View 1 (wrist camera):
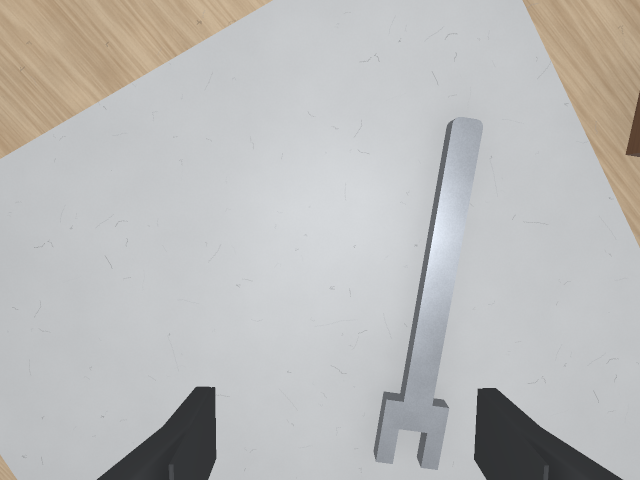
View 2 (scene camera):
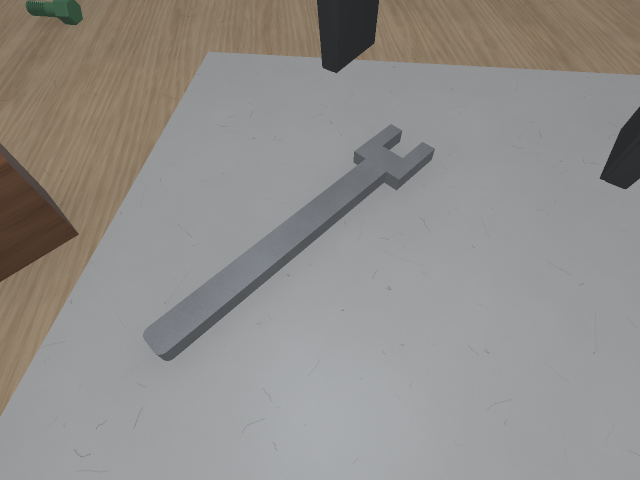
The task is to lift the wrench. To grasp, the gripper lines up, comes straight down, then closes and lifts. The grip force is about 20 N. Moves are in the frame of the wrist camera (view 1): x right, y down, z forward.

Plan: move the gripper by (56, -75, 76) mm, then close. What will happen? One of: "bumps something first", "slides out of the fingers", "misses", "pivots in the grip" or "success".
success

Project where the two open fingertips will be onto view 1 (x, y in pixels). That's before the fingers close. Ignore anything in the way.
(370, 201) and (529, 203)

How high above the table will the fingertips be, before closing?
6 mm
